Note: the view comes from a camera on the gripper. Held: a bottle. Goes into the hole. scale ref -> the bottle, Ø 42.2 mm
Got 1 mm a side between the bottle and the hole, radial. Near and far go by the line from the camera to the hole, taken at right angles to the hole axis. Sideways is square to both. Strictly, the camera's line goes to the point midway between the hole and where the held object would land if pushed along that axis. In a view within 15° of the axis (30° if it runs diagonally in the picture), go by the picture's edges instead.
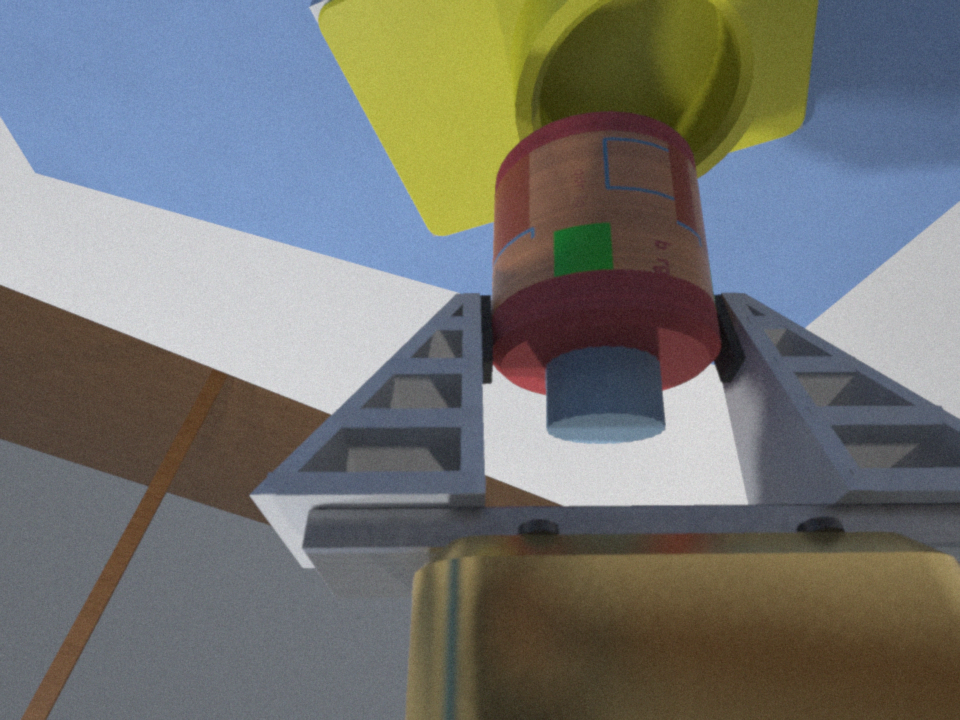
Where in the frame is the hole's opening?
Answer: [638, 103]
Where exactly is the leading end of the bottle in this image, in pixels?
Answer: [591, 180]
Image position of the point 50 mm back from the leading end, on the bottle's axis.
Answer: [603, 398]
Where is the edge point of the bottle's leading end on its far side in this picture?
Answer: [612, 228]
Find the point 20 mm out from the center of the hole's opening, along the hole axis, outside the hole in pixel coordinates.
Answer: [657, 154]
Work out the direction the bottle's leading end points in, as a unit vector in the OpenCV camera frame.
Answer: [0.03, -0.93, 0.38]
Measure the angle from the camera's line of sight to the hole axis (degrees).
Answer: 31 degrees
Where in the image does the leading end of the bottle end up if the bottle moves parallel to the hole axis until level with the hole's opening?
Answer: [582, 139]
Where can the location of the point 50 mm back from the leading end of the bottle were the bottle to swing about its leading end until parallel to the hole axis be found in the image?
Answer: [632, 362]
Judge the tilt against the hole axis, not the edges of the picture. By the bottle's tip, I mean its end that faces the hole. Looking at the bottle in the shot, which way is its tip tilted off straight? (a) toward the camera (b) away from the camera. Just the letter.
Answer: a
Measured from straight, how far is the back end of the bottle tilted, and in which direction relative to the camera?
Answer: 13°, away from the camera
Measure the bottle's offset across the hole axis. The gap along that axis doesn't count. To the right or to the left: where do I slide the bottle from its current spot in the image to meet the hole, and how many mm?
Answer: To the right, 14.0 mm
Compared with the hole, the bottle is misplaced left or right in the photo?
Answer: Left
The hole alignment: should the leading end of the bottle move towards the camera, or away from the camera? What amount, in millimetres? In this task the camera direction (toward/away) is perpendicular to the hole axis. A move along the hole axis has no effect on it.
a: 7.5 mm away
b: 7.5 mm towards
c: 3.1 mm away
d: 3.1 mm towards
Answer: d
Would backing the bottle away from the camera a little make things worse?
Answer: Yes
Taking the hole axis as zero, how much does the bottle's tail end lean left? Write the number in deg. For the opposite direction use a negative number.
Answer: 9
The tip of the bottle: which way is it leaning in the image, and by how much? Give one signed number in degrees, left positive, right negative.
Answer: -9°
